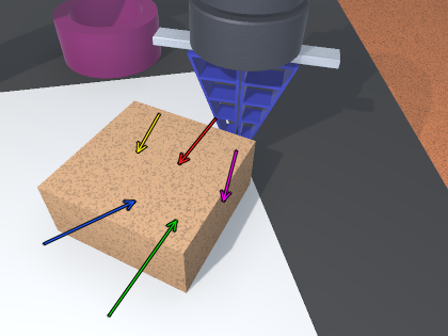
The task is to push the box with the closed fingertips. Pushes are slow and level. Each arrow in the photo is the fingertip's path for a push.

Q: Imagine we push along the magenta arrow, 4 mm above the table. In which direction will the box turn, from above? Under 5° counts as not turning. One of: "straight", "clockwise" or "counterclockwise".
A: clockwise

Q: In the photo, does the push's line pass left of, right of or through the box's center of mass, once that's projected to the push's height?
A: Right of it

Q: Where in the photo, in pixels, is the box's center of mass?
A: (157, 185)

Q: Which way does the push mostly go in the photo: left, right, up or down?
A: down

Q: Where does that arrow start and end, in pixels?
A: From (236, 151) to (223, 200)
